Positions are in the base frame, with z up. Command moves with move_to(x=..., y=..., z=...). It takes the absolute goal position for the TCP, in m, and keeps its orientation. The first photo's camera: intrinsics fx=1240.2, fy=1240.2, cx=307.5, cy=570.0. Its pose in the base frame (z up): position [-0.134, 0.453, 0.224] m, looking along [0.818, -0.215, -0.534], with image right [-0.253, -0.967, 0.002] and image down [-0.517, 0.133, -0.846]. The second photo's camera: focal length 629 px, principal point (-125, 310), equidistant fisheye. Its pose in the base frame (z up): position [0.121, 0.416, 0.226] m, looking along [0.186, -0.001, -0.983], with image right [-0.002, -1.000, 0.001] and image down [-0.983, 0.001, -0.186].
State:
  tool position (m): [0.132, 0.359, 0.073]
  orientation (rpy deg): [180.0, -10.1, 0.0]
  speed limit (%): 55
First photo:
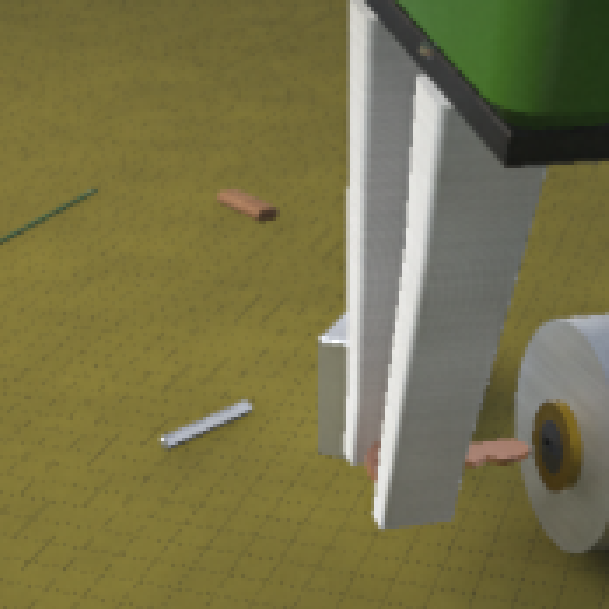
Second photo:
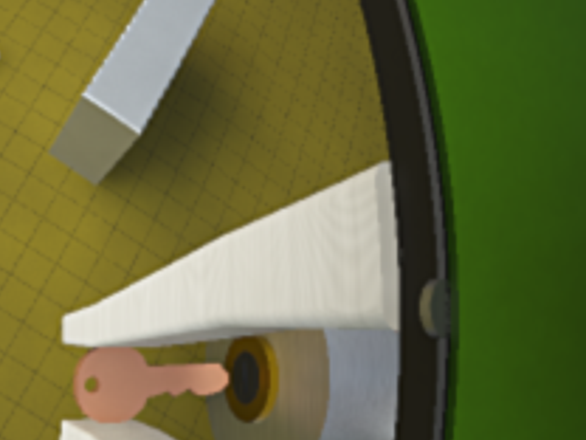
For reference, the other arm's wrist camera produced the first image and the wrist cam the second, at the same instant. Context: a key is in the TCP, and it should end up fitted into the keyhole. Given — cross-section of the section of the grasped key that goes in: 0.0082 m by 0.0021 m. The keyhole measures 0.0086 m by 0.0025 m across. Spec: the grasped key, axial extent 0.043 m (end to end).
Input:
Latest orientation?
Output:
[180.0, -10.1, 0.0]
